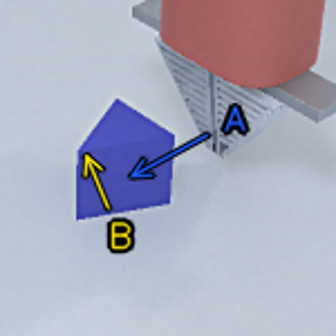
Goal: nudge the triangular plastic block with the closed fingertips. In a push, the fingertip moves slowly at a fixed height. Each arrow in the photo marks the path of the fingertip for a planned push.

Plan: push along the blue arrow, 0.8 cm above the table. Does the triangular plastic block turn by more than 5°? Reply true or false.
false
